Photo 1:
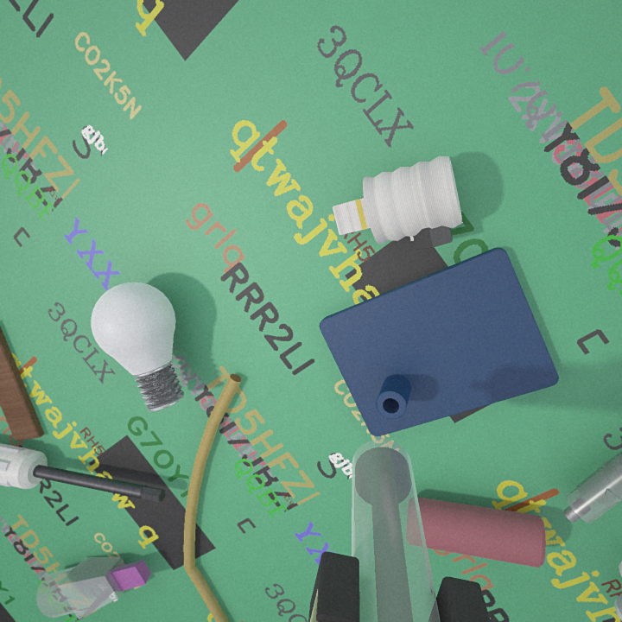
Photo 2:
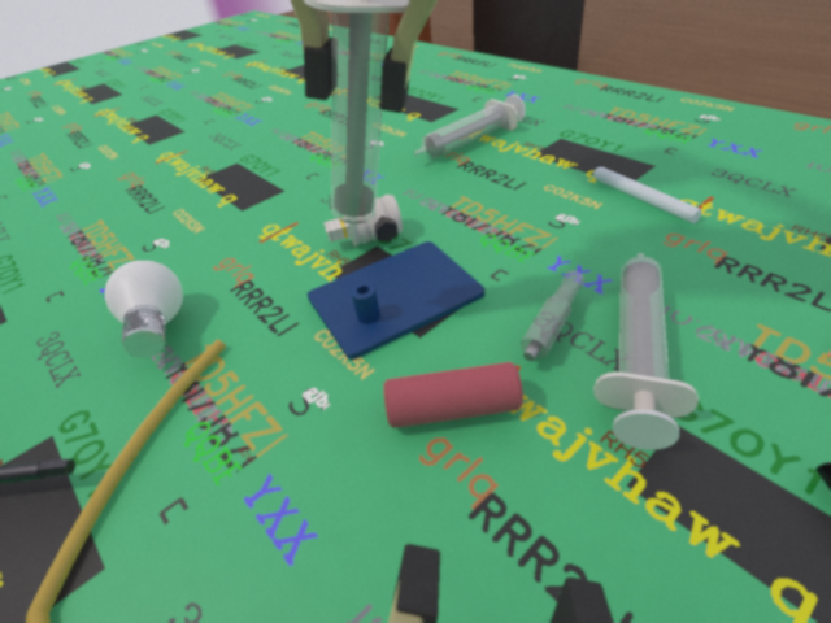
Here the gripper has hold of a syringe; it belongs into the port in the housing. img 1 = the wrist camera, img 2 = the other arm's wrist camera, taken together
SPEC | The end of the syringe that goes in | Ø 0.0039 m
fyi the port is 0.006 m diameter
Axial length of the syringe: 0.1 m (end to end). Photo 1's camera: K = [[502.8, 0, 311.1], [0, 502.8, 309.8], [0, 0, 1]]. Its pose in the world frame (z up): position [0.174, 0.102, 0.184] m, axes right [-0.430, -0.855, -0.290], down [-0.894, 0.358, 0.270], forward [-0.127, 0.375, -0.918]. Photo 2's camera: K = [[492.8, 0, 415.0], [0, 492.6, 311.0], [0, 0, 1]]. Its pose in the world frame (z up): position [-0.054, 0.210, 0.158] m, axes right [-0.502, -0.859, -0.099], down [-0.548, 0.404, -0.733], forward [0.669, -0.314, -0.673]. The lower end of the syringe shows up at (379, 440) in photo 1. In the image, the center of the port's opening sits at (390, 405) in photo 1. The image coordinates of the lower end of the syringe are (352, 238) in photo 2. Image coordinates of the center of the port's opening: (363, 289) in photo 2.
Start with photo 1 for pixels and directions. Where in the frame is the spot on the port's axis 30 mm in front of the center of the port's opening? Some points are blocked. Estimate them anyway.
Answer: (376, 449)
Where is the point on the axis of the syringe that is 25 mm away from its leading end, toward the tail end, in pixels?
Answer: (383, 493)
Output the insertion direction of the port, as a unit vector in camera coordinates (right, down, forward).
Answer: [0.29, -0.27, 0.92]
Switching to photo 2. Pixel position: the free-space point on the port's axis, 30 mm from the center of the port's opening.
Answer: (350, 233)
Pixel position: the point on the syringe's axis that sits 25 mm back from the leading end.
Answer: (354, 183)
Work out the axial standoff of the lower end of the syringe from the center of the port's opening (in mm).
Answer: 27
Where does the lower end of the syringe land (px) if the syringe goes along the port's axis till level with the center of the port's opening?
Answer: (363, 288)
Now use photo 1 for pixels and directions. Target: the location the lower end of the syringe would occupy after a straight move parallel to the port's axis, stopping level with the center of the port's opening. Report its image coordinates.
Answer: (391, 402)
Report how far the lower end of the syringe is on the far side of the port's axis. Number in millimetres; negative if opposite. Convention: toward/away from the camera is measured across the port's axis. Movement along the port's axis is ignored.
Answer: -1
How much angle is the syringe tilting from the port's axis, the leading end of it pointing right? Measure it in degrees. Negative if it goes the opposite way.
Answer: -12
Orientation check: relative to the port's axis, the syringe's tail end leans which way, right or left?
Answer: right
